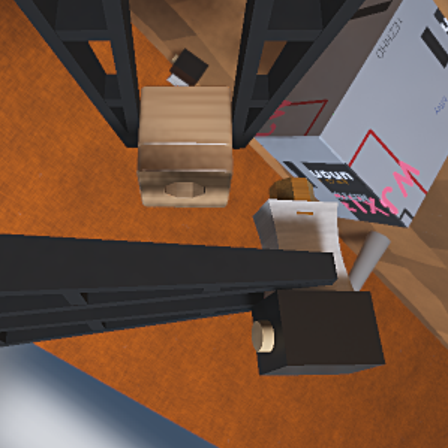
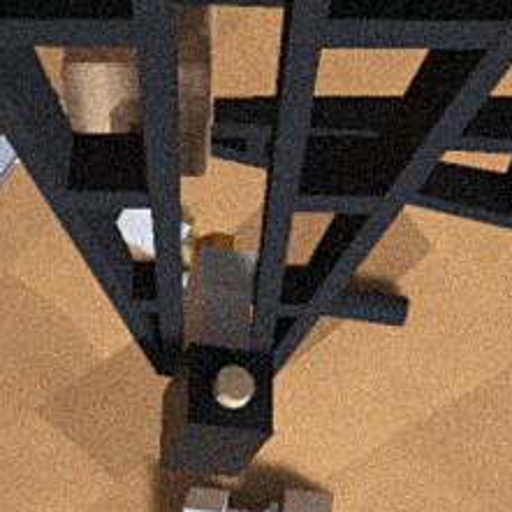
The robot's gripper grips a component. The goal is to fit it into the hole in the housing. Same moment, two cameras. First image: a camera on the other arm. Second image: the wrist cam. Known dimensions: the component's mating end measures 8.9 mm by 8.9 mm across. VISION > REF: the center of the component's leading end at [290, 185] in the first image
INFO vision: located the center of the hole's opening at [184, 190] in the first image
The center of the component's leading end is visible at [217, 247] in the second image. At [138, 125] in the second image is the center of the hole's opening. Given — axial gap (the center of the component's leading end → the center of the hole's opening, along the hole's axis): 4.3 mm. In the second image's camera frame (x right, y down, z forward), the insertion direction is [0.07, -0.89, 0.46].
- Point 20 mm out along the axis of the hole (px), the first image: [183, 267]
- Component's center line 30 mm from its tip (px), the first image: [311, 319]
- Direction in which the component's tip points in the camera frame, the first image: [-0.04, -0.91, 0.42]
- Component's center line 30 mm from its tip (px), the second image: [214, 397]
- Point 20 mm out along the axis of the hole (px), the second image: [128, 222]
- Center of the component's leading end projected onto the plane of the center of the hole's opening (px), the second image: [217, 228]
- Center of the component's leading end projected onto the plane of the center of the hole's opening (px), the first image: [288, 168]
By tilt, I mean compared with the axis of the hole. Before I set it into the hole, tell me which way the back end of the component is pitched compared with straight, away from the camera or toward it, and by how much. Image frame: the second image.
Away from the camera by 4°
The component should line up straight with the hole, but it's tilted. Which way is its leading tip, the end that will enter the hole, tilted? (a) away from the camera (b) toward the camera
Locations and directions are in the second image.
b
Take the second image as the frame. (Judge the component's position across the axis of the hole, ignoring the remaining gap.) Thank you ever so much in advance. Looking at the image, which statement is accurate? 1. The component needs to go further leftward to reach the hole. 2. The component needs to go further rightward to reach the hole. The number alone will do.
1
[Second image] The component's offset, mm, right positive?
14.6 mm
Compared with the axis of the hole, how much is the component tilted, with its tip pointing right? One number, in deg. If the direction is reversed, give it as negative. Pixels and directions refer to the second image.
-1
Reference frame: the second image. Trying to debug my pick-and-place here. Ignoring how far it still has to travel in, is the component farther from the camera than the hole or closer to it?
Farther
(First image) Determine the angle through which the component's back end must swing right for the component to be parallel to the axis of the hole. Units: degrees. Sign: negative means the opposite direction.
-5
